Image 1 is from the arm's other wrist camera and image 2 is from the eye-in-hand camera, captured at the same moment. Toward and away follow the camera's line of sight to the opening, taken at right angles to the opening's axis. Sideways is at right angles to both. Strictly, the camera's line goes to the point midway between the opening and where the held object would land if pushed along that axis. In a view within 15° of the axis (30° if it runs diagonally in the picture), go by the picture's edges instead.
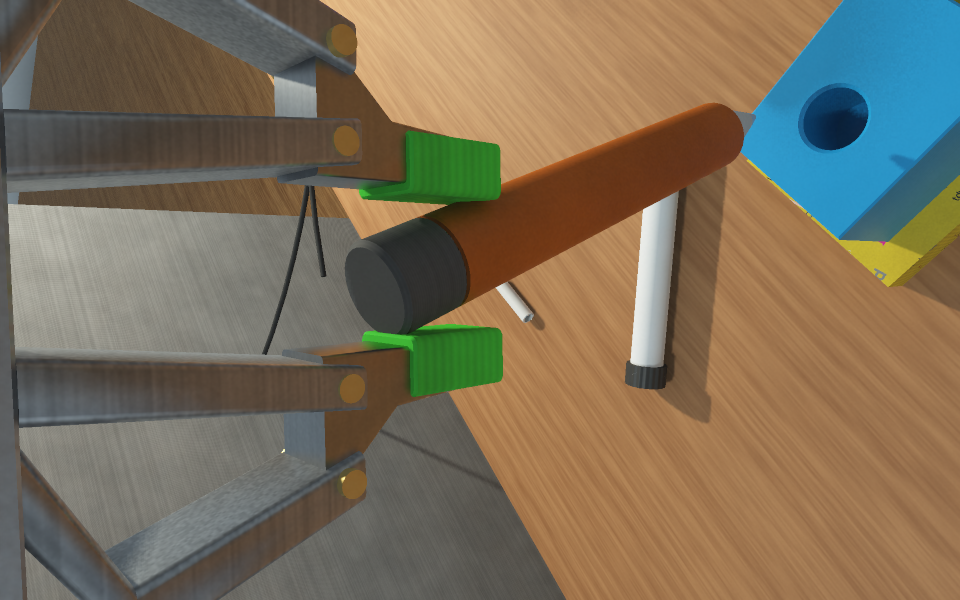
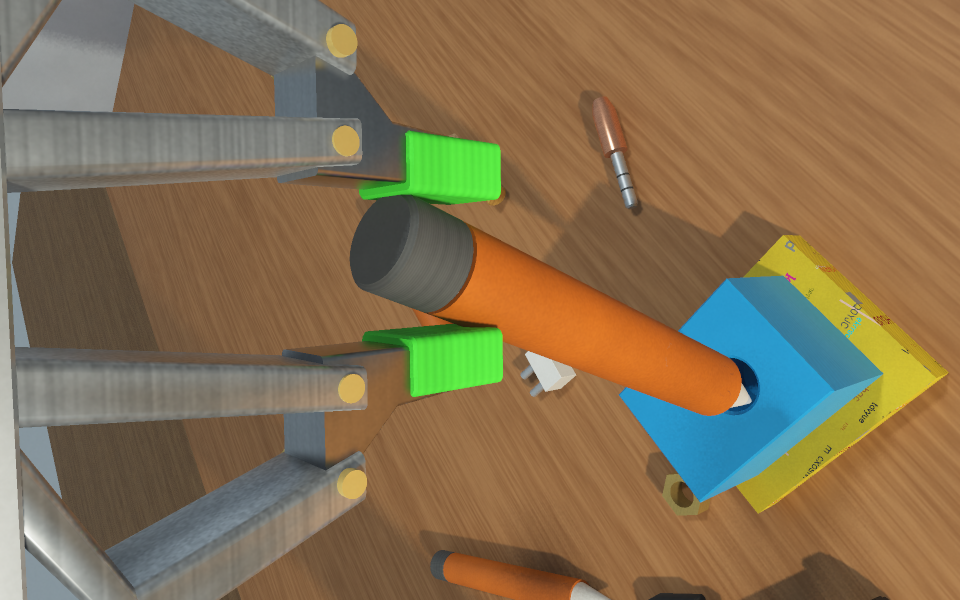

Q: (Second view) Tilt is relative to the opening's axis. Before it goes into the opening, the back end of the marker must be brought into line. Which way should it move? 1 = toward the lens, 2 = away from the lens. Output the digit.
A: 2

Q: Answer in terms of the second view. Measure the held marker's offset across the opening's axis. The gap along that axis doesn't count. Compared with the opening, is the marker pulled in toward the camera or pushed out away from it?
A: Pulled in

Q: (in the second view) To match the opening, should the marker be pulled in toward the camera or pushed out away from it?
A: Pushed out

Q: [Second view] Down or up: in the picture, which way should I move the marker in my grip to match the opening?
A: up

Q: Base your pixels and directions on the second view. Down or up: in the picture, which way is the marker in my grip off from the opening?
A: down

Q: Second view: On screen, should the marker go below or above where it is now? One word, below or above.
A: above

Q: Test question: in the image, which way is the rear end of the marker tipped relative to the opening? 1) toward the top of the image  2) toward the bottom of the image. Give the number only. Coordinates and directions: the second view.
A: 1

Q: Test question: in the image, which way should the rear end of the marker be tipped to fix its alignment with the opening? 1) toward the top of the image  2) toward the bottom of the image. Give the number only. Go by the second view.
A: 2

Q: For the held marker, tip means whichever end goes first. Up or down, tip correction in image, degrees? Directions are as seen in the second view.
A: Up 18°
